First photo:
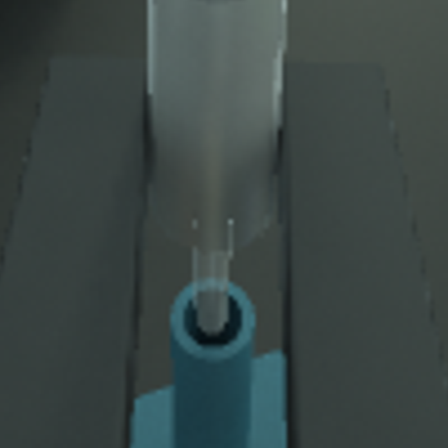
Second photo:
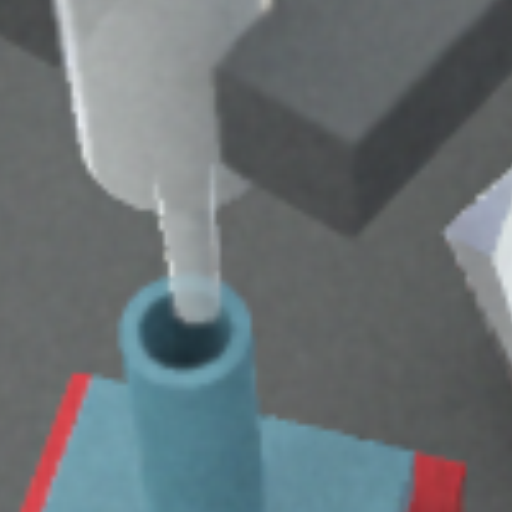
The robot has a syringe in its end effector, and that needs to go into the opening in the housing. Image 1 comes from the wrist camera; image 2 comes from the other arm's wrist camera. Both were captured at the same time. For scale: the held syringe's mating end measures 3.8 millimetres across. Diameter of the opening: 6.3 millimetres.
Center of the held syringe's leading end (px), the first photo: (210, 319)
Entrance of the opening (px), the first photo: (212, 318)
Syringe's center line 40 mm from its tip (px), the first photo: (215, 44)
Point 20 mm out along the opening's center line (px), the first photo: (215, 193)
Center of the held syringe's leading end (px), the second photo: (197, 303)
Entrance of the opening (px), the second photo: (185, 330)
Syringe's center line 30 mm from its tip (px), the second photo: (166, 26)
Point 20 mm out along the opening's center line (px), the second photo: (164, 158)
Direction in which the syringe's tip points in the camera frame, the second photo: [0.04, 0.51, 0.86]
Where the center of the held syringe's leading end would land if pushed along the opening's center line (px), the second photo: (199, 317)
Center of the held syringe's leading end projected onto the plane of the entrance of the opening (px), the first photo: (210, 330)

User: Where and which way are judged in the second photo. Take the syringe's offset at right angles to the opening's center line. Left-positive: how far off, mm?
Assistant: -1.0 mm

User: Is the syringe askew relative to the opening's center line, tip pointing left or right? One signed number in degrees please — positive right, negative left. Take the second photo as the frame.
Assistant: 0.0
